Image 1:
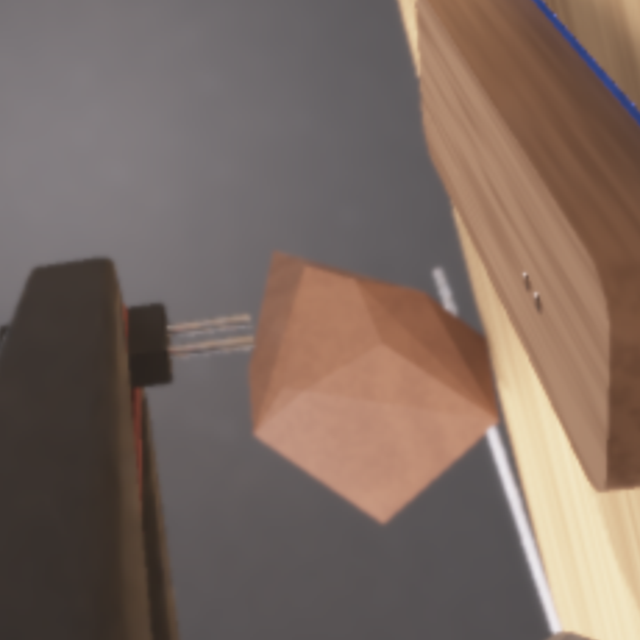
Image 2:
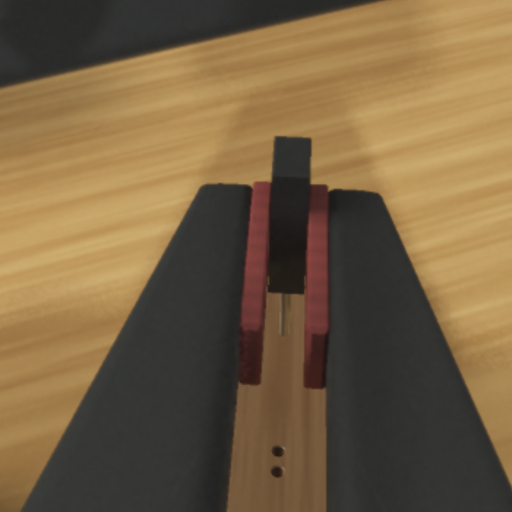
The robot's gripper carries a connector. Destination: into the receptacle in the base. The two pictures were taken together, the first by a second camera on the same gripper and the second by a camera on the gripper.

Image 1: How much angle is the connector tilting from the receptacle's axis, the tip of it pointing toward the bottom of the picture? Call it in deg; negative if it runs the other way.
0.1
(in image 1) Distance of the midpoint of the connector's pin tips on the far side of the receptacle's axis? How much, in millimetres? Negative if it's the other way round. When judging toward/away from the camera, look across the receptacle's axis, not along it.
0
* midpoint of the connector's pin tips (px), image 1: [251, 330]
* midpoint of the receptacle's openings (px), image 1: [532, 292]
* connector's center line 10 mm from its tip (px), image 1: [156, 343]
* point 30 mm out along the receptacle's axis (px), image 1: [230, 334]
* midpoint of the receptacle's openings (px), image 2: [278, 461]
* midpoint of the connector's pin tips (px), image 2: [284, 322]
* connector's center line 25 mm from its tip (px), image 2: [291, 169]
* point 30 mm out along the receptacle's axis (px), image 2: [284, 310]
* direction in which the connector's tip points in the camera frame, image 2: [-0.01, 0.86, 0.51]
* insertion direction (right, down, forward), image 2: [-0.01, 0.86, 0.51]
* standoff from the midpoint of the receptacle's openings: 28 mm
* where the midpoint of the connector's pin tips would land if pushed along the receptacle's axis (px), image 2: [279, 460]
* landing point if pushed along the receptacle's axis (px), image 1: [532, 291]
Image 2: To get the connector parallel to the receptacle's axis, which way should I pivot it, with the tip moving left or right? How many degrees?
right, 0.1°
